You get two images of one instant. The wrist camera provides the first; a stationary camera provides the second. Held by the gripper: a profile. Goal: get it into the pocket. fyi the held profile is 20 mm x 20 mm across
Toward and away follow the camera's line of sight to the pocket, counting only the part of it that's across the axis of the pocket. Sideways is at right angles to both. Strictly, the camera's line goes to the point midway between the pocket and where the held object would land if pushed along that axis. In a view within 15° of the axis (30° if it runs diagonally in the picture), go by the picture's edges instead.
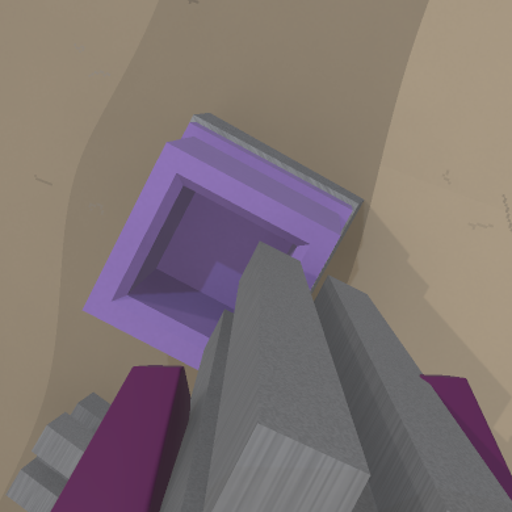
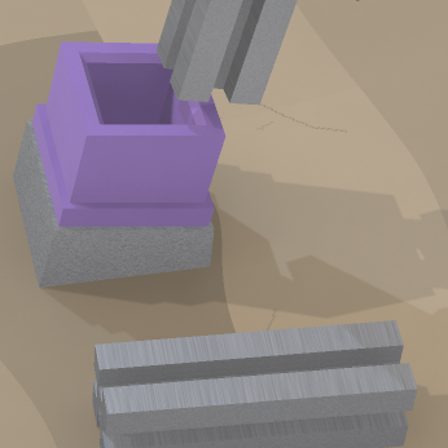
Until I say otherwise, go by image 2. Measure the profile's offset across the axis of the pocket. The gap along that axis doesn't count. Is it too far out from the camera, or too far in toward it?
Too far out from the camera, 6 mm.
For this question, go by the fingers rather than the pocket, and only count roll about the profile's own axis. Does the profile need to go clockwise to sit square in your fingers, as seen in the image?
No
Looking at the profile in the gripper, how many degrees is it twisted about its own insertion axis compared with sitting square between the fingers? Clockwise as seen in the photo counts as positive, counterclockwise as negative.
25°
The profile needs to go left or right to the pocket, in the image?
Left
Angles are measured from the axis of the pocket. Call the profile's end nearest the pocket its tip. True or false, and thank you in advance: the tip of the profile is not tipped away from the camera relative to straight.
True
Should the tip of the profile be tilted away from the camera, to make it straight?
Yes
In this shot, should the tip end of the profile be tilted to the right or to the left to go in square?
It should be tilted to the right.
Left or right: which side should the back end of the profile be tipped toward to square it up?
Left
